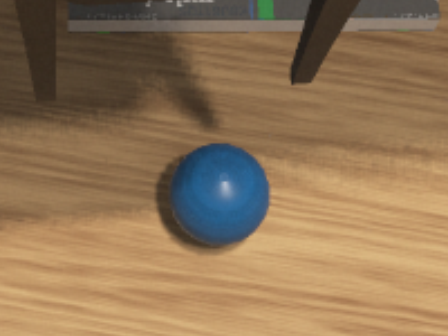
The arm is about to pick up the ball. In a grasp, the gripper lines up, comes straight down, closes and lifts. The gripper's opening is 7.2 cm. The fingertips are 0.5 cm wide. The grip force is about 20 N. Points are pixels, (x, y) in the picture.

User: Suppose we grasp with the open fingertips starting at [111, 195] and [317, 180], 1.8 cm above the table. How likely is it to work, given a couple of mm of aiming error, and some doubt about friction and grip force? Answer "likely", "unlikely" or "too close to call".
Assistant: likely
